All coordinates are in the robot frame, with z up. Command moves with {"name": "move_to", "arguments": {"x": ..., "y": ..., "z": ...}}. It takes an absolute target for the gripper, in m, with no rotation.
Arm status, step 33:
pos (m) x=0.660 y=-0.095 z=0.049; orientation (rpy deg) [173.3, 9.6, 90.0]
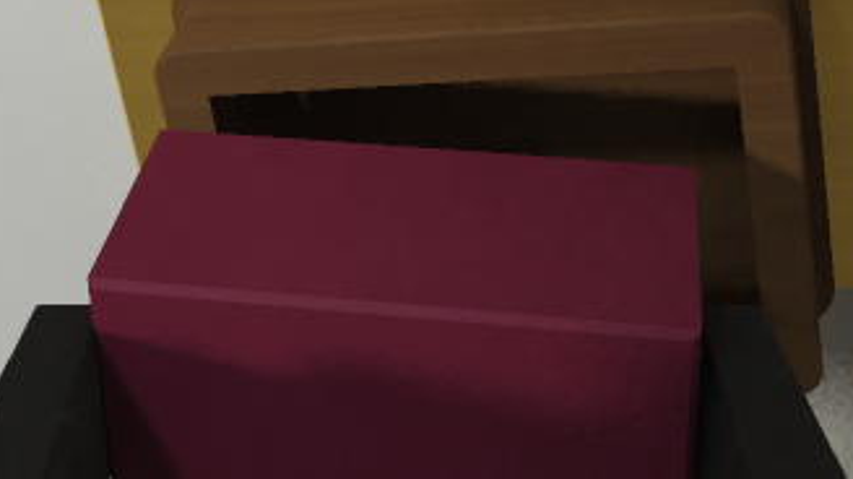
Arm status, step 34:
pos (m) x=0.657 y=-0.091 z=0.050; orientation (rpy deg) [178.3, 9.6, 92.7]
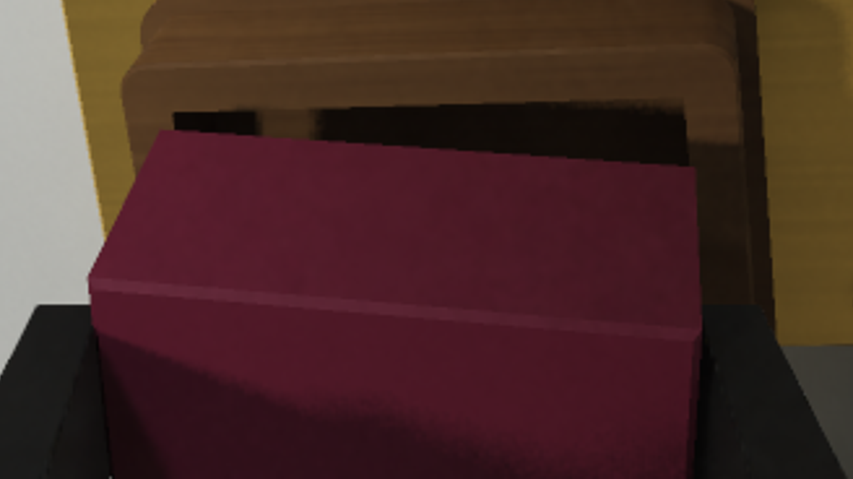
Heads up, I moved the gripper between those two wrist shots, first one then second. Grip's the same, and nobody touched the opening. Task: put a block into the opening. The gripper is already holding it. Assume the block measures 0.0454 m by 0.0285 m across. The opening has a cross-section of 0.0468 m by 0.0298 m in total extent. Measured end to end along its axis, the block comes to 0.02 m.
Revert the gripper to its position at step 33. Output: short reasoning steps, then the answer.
Now at x=0.657 y=-0.091 z=0.050
Move by x=0.003 y=-0.004 z=-0.001
x: 0.657 + 0.003 = 0.660
y: -0.091 - 0.004 = -0.095
z: 0.050 - 0.001 = 0.049
=> {"name": "move_to", "arguments": {"x": 0.660, "y": -0.095, "z": 0.049}}
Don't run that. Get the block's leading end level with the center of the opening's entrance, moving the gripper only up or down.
{"name": "move_to", "arguments": {"x": 0.657, "y": -0.091, "z": 0.044}}
